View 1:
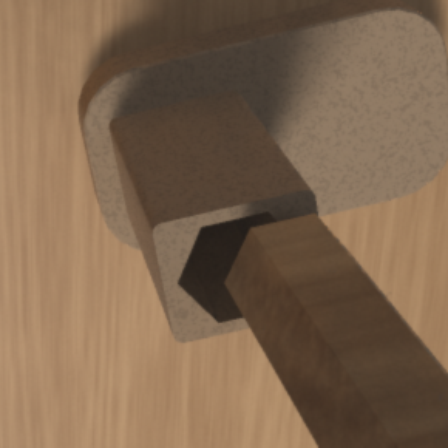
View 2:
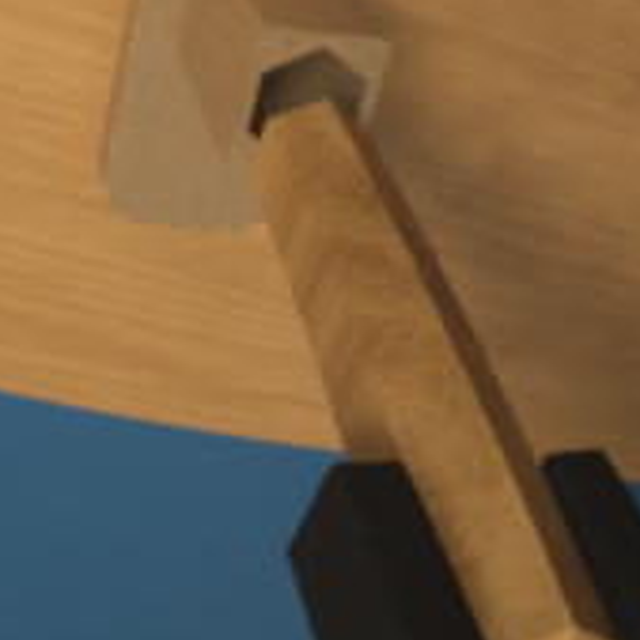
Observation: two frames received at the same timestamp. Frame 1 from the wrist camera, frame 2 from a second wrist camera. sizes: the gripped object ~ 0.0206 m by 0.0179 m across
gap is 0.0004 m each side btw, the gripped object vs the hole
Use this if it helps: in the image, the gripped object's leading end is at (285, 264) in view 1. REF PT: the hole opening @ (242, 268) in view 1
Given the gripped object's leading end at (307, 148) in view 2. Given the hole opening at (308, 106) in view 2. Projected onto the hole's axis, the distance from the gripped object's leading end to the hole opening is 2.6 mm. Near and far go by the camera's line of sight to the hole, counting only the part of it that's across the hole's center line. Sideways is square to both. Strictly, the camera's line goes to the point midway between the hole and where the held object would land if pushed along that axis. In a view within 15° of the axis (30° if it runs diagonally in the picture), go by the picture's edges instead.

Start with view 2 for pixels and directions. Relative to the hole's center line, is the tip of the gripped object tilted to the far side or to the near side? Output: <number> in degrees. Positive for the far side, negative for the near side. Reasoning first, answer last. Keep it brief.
Tip at (307, 148)
50 mm back along its center line: (402, 365)
If it were straight, that would be at (414, 352)
The difference has a component of 5.7 px to the far side
At about 5.04 px/mm, that's 5.7 / 5.04 = 1.1 mm
Its tail end leans asin(1.1 / 50) = 1° that way, so its tip points to the near side
Answer: -1
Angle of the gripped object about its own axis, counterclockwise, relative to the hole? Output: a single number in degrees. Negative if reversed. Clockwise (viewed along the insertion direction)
-2
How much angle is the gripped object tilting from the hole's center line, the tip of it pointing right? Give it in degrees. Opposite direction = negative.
2
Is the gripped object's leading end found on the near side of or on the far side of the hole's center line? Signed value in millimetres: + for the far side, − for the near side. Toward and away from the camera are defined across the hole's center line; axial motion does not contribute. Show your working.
View 2: tip at (307, 148), hole at (308, 106)
View 1: tip at (285, 264), hole at (242, 268)
Let g be the gap along the axis, d the offset away from view 2's camera, and s the offset to the right in view 2
s ≈ -3.5 mm
In view 2 it looks 5.7 mm out along the axis: 0.57 g + 0.82 d + 0.01 s = 5.7
In view 1 it looks 2.3 mm out along the axis: 0.58 g - 0.34 d - 0.74 s = 2.3
Solving: g = 2.6 mm, d = 5.2 mm
Answer: 5.2
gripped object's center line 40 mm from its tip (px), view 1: (405, 438)
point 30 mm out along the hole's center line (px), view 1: (306, 387)
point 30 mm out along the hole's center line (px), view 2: (369, 211)
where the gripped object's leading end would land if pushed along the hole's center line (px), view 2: (302, 140)
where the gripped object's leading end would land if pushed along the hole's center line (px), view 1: (280, 256)
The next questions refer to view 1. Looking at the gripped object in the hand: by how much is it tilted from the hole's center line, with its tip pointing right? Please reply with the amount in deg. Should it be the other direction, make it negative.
-2
